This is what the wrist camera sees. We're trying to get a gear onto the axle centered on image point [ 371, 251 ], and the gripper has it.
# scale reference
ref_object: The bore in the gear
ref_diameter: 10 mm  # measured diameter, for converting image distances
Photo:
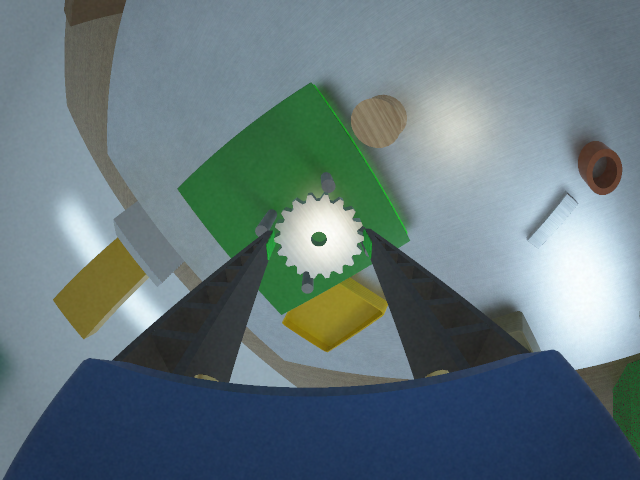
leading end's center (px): (319, 234)
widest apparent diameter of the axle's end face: 13 px
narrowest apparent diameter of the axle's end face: 11 px
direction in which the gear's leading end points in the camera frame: [0.02, -0.37, 0.93]
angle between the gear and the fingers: 2.1 deg
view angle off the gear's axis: 20.5 deg
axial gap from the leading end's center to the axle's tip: 18 mm
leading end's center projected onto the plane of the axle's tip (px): (319, 225)

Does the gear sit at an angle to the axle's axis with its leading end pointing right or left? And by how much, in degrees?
right, 1.5 deg

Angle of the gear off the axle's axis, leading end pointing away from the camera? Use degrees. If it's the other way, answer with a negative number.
0.5

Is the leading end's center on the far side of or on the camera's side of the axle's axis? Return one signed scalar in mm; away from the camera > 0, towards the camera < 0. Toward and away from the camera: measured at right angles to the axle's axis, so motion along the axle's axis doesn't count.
-31

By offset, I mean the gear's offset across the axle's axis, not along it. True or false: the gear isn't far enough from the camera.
True
